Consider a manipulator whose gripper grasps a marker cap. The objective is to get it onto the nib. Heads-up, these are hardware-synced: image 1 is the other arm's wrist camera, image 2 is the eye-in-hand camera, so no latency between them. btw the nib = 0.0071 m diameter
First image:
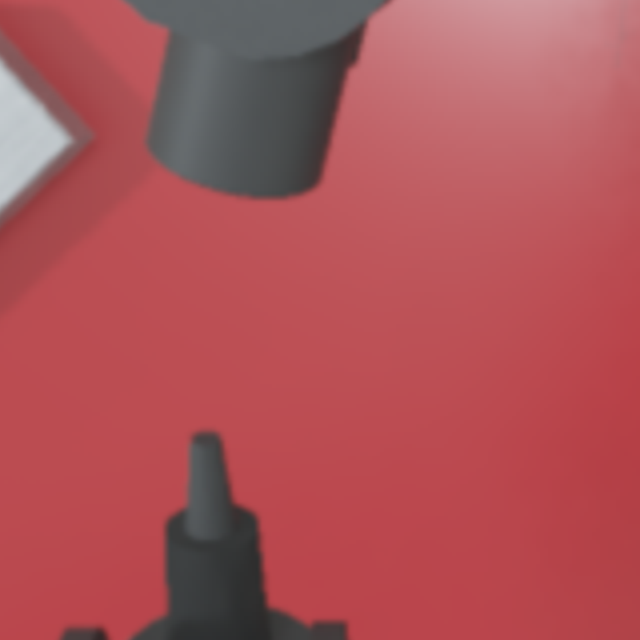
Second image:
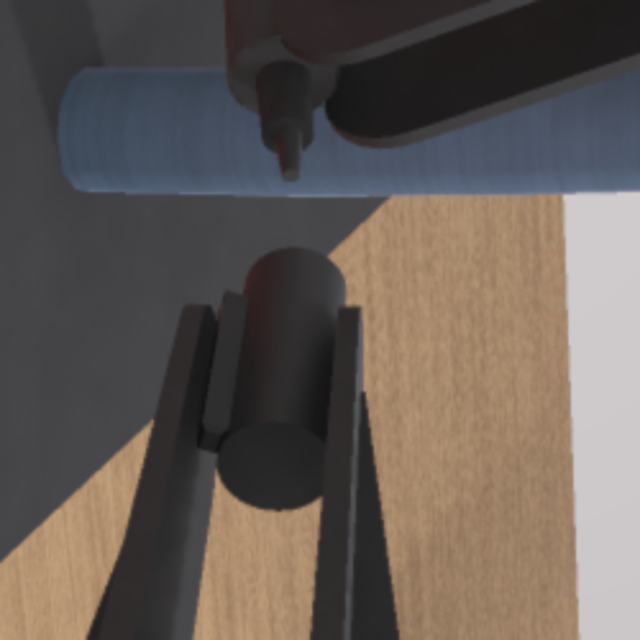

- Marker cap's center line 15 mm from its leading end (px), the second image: (285, 376)
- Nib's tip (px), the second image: (290, 176)
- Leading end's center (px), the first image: (233, 162)
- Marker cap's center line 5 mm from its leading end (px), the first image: (250, 87)
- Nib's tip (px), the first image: (205, 437)
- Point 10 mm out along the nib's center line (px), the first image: (196, 299)
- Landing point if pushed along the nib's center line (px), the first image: (249, 441)
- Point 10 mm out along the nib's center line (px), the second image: (295, 239)

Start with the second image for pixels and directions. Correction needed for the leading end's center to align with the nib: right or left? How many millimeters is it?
0.3 mm right
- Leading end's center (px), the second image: (296, 287)

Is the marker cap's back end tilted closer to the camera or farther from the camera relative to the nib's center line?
Closer
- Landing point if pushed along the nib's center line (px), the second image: (286, 158)

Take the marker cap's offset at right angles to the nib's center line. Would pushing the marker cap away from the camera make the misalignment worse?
No

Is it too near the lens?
Yes
